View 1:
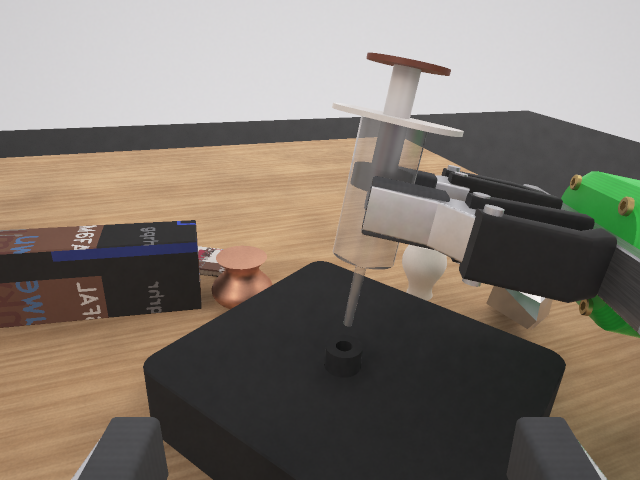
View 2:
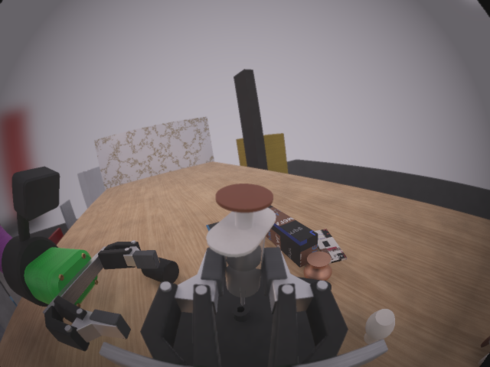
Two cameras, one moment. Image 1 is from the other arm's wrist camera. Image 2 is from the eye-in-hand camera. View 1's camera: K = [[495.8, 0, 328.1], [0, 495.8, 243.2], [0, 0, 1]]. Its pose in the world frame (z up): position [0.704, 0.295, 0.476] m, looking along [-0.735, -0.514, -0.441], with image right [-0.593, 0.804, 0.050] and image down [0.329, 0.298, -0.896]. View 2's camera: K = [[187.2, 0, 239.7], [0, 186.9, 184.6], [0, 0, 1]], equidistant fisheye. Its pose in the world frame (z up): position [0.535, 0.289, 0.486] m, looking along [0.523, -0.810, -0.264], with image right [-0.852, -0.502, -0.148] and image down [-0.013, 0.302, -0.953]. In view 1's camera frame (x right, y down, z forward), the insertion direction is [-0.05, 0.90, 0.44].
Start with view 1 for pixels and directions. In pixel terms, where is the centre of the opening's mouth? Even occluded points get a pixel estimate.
[344, 345]

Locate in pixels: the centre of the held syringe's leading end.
[347, 324]

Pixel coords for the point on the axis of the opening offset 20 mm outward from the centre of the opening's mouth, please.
[348, 294]

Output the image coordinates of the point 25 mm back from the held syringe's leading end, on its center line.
[363, 254]

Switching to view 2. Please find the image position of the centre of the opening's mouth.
[240, 309]

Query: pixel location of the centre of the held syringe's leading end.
[242, 303]

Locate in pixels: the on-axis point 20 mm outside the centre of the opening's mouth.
[236, 291]

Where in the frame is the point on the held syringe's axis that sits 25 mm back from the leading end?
[243, 283]

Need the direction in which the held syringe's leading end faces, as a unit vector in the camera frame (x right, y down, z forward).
[0.00, 0.92, 0.39]

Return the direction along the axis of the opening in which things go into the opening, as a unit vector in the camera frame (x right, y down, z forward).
[0.15, 0.95, 0.26]

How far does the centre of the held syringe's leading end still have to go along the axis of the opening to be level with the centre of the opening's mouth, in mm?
7 mm

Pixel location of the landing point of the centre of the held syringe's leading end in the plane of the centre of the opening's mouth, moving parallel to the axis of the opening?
[244, 309]

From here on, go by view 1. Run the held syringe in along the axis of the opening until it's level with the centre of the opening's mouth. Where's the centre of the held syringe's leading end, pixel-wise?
[346, 341]

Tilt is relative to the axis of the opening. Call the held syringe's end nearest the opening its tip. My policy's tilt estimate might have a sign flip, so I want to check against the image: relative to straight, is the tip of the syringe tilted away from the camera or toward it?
The tip is tilted toward the camera.

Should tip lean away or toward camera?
away

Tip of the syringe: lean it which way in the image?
Right

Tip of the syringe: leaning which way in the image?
Left

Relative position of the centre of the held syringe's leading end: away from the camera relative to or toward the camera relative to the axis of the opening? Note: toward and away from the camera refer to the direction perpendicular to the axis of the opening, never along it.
Away

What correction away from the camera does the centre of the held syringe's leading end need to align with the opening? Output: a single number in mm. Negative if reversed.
-2
